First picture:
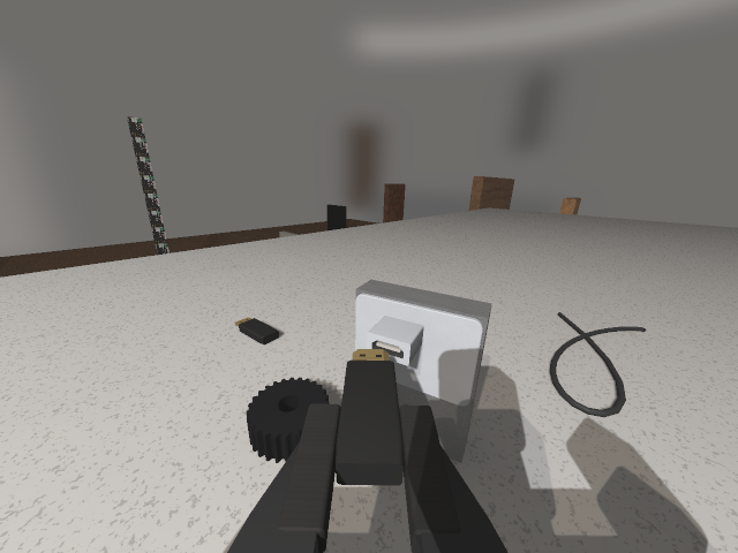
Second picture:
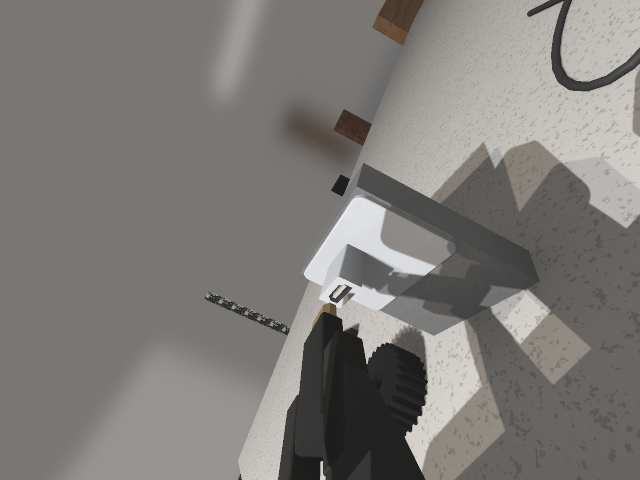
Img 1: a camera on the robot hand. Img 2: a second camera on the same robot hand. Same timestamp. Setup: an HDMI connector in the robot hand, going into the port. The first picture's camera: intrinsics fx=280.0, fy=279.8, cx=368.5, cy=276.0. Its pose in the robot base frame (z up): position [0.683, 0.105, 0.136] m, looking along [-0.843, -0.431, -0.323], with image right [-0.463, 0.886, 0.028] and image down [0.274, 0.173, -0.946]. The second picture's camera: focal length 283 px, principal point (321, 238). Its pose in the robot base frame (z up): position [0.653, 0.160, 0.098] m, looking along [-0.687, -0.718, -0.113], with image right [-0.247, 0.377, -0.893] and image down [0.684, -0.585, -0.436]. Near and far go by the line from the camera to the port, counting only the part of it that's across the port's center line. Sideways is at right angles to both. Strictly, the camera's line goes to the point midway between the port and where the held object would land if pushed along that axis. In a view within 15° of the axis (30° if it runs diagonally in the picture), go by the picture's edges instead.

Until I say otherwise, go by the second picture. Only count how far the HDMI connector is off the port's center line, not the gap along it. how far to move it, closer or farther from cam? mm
closer, 1.3 mm

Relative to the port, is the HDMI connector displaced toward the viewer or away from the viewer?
Away from the viewer

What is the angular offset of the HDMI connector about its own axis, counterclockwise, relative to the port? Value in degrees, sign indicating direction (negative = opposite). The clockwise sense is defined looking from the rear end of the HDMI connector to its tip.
0.6

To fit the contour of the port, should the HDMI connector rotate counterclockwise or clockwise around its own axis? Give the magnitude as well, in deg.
0.6 degrees clockwise

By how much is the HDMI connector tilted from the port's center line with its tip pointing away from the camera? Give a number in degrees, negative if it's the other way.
25.4

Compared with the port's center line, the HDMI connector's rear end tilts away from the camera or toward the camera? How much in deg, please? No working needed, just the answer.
25.4 degrees toward

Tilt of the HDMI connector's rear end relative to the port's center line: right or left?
right

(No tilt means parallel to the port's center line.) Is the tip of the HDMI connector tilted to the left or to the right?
The tip is tilted to the left.
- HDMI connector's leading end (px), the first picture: (370, 353)
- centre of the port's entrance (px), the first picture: (387, 348)
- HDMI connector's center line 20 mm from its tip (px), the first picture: (370, 391)
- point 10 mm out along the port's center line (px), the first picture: (377, 361)
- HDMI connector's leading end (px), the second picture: (322, 316)
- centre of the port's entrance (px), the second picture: (339, 293)
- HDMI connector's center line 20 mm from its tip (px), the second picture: (322, 354)
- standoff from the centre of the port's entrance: 11.3 mm
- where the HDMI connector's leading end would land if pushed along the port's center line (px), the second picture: (329, 292)
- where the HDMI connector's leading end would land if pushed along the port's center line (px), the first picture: (382, 340)

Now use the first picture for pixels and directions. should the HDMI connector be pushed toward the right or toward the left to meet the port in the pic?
toward the right

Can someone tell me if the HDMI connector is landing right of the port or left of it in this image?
It's landing left of it.
